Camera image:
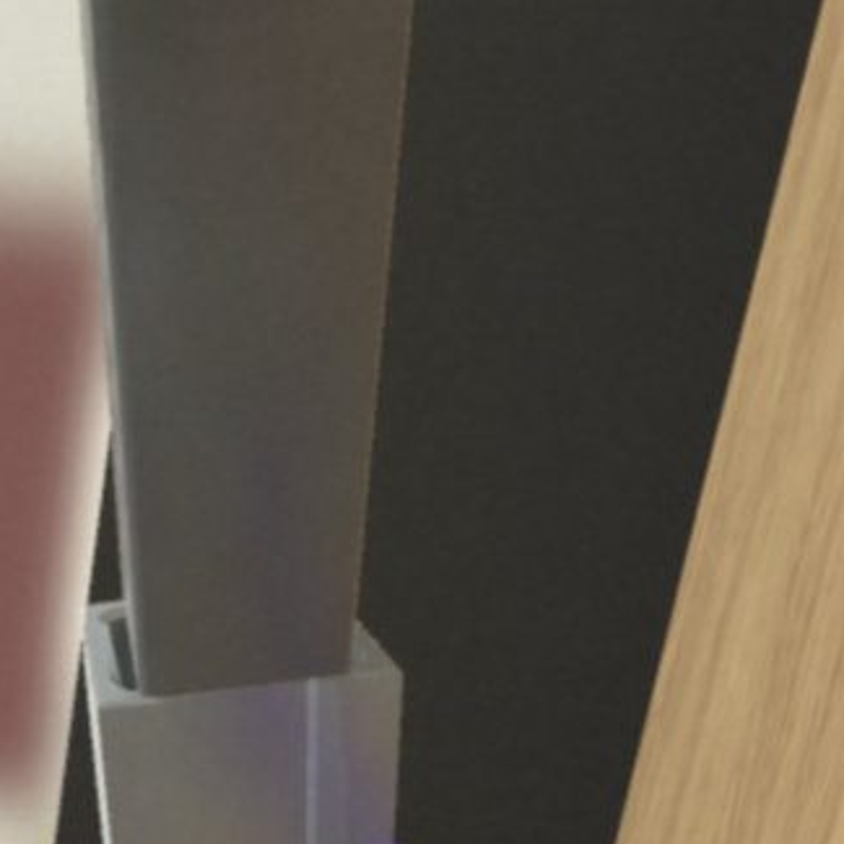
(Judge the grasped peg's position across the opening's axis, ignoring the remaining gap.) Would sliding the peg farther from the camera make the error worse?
No

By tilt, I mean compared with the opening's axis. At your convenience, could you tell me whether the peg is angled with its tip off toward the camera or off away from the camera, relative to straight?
Away

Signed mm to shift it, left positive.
0.8 mm

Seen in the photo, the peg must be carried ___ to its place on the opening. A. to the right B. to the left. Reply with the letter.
B

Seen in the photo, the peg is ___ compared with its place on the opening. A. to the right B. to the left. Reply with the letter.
A
